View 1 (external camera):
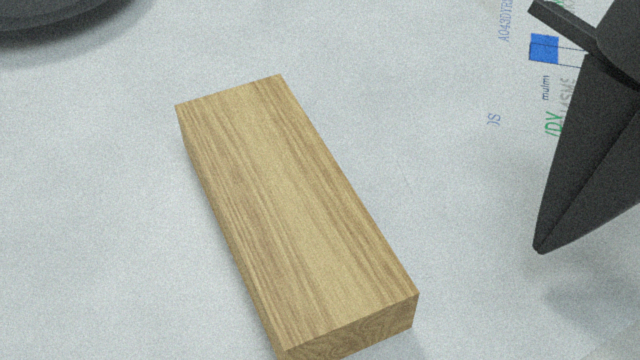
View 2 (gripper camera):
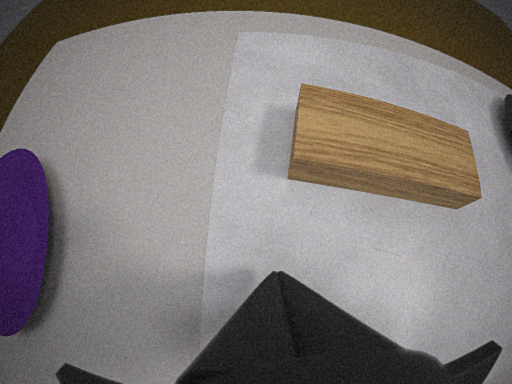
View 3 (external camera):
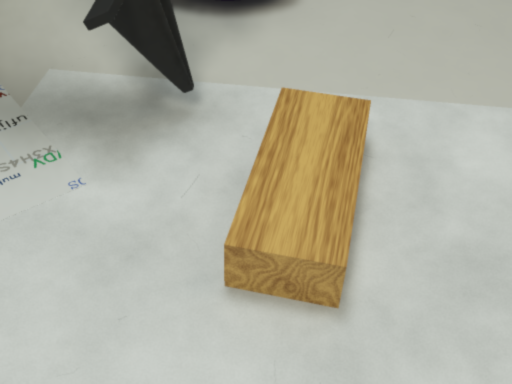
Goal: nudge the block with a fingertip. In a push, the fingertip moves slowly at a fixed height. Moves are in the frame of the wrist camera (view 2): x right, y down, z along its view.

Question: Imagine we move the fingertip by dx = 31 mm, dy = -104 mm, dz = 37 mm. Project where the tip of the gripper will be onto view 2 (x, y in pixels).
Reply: [317, 102]

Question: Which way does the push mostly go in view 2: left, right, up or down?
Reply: up

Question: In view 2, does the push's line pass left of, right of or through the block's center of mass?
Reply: Left of it

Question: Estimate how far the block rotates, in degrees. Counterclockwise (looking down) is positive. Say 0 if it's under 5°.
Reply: -31
